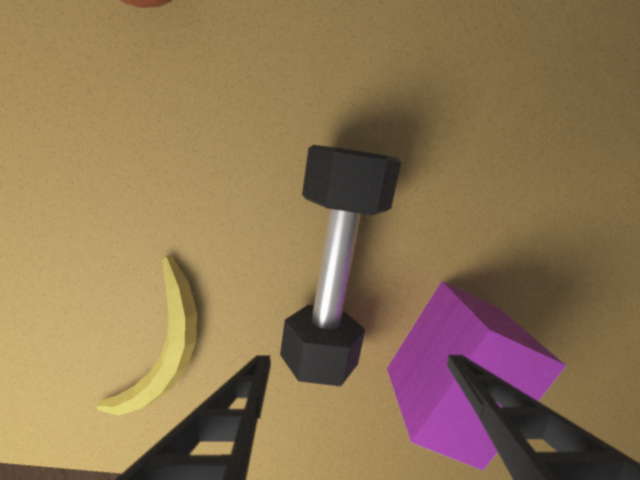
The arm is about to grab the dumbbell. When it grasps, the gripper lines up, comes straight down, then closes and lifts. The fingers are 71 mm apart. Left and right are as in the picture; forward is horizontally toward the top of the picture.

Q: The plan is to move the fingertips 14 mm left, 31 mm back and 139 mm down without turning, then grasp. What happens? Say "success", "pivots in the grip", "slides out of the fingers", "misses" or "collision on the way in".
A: pivots in the grip

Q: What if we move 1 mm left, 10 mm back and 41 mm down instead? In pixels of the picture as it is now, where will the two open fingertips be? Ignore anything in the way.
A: (280, 329) and (414, 329)

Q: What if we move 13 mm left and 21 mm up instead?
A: (225, 399) and (434, 398)

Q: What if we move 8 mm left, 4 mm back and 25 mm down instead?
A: (261, 335) and (408, 334)

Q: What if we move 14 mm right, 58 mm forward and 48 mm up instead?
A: (297, 265) and (633, 266)

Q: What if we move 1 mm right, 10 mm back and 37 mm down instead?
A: (283, 333) and (419, 333)

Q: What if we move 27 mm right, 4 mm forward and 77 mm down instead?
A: (329, 278) and (441, 278)

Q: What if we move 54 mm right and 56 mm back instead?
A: (396, 467) and (552, 466)
